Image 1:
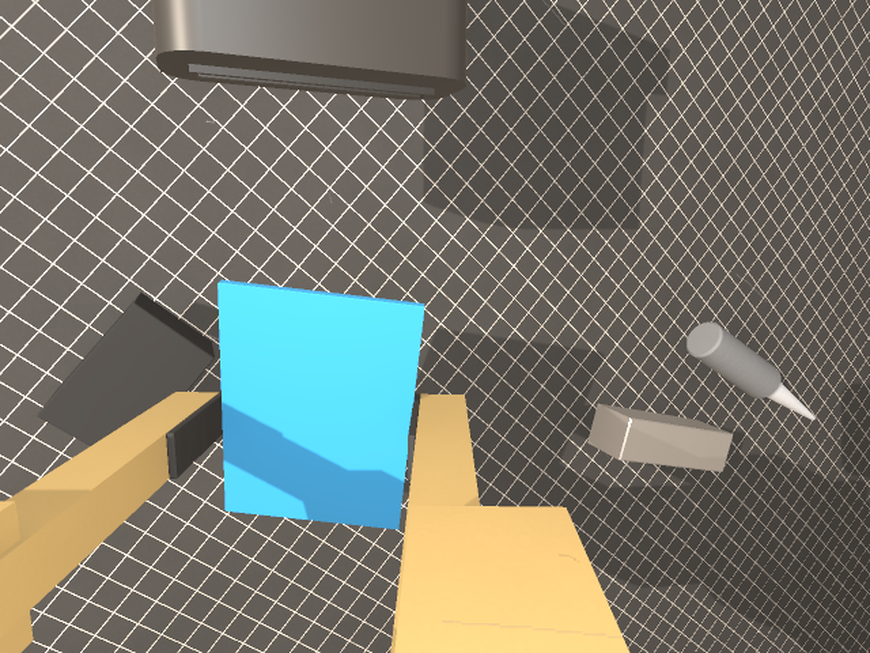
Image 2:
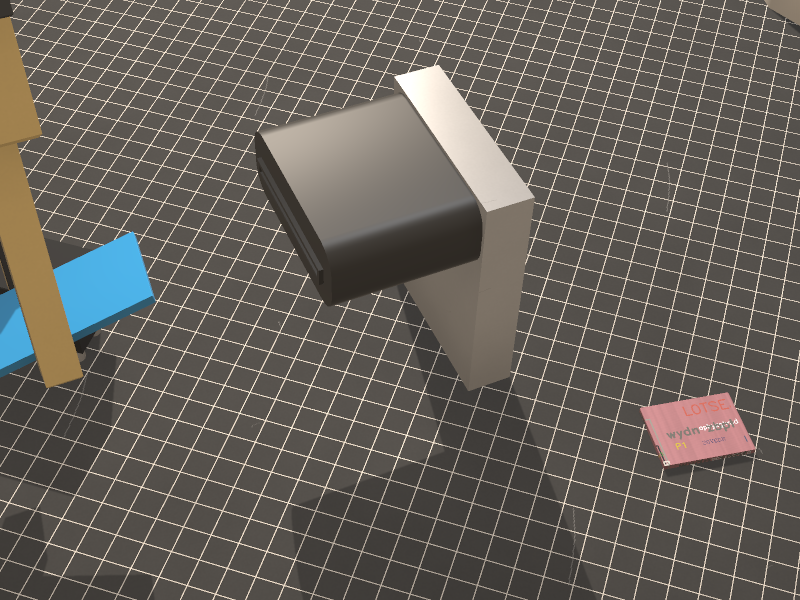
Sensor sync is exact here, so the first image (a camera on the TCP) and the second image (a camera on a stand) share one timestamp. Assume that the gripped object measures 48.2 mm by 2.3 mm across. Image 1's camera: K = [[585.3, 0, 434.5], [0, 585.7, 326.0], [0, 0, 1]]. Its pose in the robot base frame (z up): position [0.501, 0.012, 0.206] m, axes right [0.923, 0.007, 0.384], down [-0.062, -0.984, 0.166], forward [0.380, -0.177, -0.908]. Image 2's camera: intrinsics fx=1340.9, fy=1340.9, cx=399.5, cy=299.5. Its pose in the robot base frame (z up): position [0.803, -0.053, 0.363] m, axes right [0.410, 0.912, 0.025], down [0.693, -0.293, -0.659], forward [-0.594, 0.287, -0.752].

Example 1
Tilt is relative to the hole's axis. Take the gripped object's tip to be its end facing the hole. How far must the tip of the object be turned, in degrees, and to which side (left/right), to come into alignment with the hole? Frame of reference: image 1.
4 degrees, left
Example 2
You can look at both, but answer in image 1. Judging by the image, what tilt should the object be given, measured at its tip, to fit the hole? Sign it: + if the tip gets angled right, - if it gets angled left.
-4°
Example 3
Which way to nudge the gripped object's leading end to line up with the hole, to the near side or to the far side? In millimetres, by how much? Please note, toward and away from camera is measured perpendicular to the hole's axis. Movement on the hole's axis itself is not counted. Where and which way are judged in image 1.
1.2 mm to the near side
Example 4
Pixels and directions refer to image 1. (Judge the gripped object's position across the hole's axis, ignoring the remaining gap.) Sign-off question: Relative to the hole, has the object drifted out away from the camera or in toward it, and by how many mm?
Out away from the camera, 1.2 mm
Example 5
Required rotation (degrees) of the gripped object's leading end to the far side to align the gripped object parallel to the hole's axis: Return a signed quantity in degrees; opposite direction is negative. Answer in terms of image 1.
14
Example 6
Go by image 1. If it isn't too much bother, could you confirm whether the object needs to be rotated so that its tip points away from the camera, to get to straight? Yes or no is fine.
Yes
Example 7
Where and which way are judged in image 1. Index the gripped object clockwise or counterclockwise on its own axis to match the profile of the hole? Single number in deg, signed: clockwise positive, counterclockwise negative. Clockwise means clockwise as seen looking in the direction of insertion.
23
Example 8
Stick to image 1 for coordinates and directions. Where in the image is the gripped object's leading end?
[322, 293]
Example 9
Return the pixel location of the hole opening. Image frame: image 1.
[318, 87]
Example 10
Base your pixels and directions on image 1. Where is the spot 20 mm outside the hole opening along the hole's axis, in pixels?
[320, 181]
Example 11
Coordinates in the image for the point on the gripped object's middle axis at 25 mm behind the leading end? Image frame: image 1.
[318, 386]
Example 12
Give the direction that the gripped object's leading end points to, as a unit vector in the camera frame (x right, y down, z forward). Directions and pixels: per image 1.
[0.12, -0.91, -0.40]
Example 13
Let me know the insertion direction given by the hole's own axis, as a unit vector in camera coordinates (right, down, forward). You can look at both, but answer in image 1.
[0.01, -0.98, -0.18]
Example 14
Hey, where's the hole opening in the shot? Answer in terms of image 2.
[287, 219]
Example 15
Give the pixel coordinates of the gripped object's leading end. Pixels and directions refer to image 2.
[143, 264]
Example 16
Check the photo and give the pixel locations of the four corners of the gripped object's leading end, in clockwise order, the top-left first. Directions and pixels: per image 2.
[133, 231], [136, 237], [156, 302], [152, 295]
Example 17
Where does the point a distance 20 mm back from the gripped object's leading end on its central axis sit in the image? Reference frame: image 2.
[82, 294]
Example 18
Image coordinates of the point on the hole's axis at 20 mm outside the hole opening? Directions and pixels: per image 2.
[224, 238]
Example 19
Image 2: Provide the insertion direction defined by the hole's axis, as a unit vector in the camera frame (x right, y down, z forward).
[0.91, -0.29, 0.29]
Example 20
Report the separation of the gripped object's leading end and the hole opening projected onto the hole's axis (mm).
45.3
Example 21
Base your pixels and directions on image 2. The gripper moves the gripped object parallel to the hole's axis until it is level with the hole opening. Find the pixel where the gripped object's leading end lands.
[287, 222]
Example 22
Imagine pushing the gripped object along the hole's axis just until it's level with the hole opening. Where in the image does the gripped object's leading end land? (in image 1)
[317, 88]
